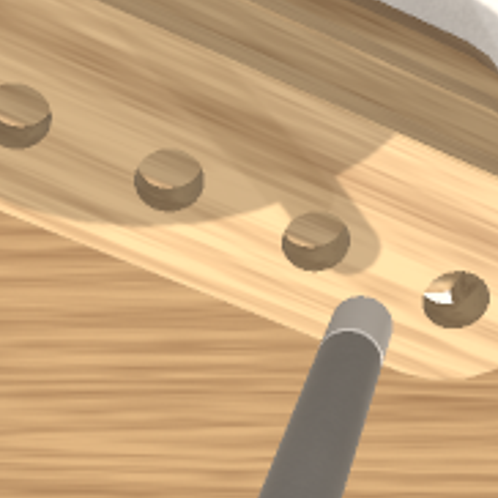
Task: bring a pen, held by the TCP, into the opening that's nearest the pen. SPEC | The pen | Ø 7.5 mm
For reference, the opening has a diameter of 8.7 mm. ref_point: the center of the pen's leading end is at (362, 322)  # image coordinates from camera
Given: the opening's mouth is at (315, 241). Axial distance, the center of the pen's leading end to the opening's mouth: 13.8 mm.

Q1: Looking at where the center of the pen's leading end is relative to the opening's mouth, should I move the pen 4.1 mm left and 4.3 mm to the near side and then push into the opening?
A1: Not yet. Swing the pen's tail end 11° right and 13° to the far side, pivoting on its leading end. Then make that move, and guide it straight in.
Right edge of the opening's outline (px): (350, 235)
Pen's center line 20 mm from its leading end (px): (340, 385)
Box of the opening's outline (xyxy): [281, 211, 350, 271]
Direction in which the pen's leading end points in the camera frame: [0.23, -0.39, 0.89]
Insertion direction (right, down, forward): [0.00, -0.56, 0.83]
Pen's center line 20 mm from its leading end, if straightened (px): (379, 418)
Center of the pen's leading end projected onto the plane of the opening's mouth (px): (352, 265)
